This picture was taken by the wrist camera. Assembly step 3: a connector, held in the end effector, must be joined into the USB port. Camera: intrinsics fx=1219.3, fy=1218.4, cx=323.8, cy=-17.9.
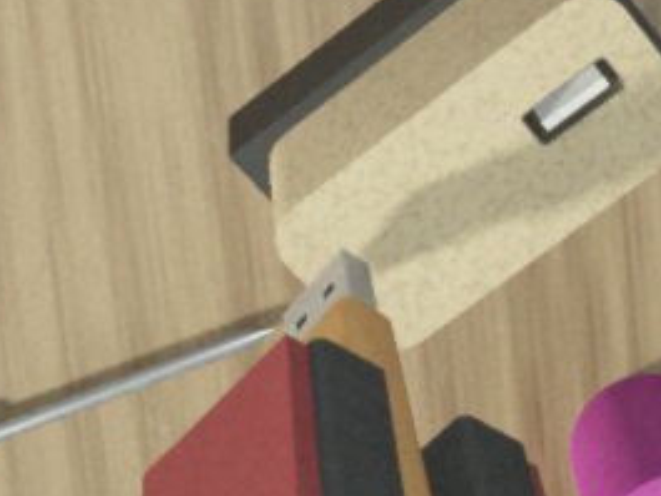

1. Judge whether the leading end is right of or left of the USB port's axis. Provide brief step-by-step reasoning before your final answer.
Leading end at (325, 289), USB port at (573, 101)
Gap along the axis ≈ 5.9 mm
Pushed straight in, it lands at (322, 264)
Its miss has a component of 291.5 px left
Scale that way ≈ 7.86 px/mm
Offset = 291.5 / 7.86 = 37.1 mm
Answer: Left
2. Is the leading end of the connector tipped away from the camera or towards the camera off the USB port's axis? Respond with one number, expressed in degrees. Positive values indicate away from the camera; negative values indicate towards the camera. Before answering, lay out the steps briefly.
Leading end at (325, 289)
10 mm back along its center line: (332, 337)
If it were straight, that would be at (332, 337)
The difference has a component of 0.0 px away from the camera
At about 7.34 px/mm, that's 0.0 / 7.34 = 0.0 mm
Its rear end leans asin(0.0 / 10) = 0° that way
Answer: 0
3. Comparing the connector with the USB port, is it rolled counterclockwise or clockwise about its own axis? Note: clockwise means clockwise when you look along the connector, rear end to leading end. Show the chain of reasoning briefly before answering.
Across its leading end, its midline runs from (296, 323) to (355, 255)
Matched to the USB port, that would run from (288, 317) to (363, 261)
So it's rolled about 13° counterclockwise
Answer: Counterclockwise
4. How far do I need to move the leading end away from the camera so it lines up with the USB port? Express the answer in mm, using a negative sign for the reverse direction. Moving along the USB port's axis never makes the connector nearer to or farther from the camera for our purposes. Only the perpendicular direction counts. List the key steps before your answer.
Leading end at (325, 289), USB port at (573, 101)
Gap along the axis ≈ 5.9 mm
Pushed straight in, it lands at (322, 264)
Its miss has a component of 68.1 px away from the camera
Scale that way ≈ 6.95 px/mm
Offset = 68.1 / 6.95 = 9.8 mm
Answer: -9.8
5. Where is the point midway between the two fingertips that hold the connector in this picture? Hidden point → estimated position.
(342, 465)
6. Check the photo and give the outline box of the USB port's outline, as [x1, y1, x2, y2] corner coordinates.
[520, 56, 625, 146]
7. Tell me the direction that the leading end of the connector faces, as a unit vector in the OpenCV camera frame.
[-0.08, -0.32, 0.95]
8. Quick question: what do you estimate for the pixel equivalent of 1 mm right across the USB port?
8.0
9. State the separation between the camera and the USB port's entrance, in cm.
15.7 cm
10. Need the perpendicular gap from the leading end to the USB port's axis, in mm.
38.3 mm
